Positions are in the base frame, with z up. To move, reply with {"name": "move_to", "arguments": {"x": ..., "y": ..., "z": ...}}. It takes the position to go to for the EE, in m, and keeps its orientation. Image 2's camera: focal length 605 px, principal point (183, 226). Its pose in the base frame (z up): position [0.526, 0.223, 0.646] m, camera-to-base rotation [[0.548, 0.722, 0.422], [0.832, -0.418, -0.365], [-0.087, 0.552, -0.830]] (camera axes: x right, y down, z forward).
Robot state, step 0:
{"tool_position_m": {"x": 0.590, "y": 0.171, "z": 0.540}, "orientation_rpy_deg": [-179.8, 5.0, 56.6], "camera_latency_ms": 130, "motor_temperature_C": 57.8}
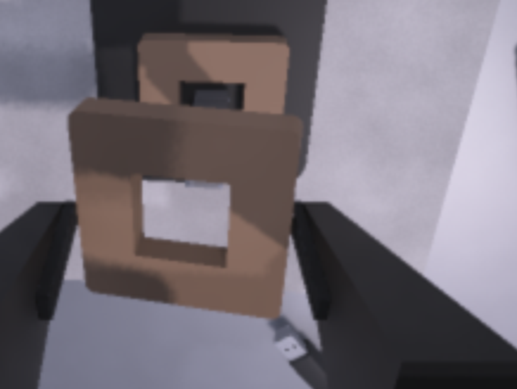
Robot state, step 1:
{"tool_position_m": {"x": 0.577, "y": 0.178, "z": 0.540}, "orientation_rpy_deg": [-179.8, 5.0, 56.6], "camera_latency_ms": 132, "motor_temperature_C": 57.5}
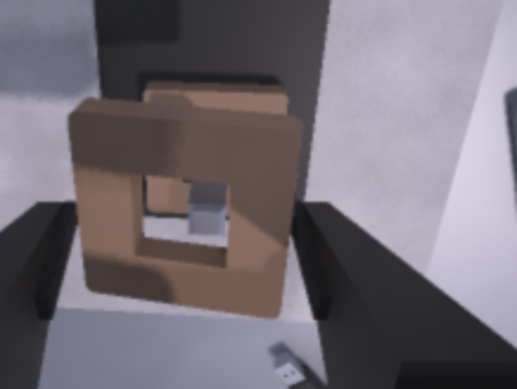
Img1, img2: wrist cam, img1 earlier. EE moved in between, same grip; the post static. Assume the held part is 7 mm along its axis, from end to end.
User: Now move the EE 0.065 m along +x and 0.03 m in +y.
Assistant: {"name": "move_to", "arguments": {"x": 0.642, "y": 0.208, "z": 0.540}}

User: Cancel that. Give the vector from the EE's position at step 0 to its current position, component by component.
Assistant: {"x": -0.013, "y": 0.007, "z": 0.000}
